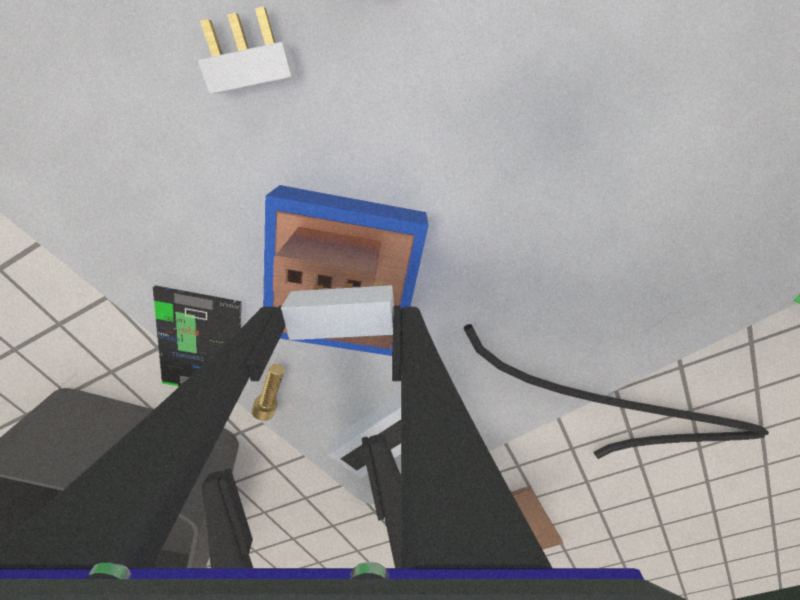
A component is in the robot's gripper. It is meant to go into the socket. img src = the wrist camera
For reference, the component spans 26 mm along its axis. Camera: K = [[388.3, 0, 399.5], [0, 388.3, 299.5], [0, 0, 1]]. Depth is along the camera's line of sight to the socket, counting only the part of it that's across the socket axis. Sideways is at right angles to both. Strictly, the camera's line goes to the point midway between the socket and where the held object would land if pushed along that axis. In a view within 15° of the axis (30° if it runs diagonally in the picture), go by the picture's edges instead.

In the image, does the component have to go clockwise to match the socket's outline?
Yes.
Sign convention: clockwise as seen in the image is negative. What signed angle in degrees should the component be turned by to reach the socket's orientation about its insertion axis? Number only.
-15
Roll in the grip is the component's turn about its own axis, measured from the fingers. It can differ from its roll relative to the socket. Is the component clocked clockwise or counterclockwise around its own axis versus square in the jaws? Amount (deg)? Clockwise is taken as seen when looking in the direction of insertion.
Counterclockwise, 4°
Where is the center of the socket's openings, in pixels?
(323, 282)
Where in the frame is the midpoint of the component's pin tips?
(348, 287)
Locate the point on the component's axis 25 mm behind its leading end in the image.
(338, 319)
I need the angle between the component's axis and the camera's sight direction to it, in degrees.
28°
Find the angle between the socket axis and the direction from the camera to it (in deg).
28°
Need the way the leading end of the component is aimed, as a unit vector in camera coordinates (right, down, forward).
[0.02, -0.47, 0.88]
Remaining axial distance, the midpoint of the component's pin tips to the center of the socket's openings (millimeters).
1.4 mm
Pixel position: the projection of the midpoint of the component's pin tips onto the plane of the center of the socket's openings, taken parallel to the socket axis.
(349, 286)
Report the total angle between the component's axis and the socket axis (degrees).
1°
